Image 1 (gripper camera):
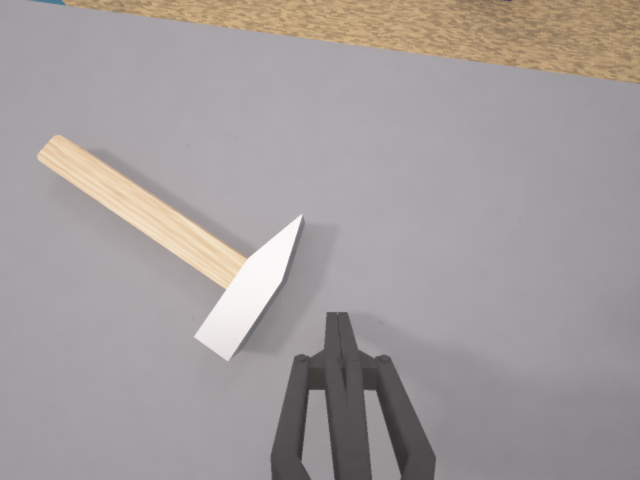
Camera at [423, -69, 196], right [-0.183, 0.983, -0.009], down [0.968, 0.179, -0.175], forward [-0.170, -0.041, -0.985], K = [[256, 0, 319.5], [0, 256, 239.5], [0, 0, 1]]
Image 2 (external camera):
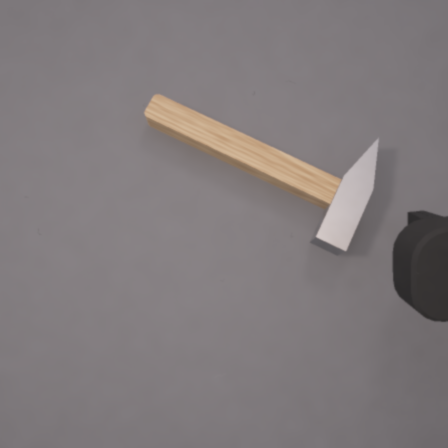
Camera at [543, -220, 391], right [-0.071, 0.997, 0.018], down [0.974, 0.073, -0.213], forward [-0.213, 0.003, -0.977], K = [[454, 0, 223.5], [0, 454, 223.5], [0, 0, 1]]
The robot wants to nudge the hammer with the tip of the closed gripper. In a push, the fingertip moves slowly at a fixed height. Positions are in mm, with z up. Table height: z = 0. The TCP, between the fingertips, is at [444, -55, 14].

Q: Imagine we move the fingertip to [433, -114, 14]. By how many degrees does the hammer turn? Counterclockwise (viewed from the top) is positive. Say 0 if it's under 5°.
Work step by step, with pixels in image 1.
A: The push goes from [337, 320] to [256, 288].
In image 1, it goes mostly left.
The center of mass is at [243, 282].
The push's line passes through the center of mass.
Pushing left, through the center of mass, slides it with almost no turn.
Answer: 0
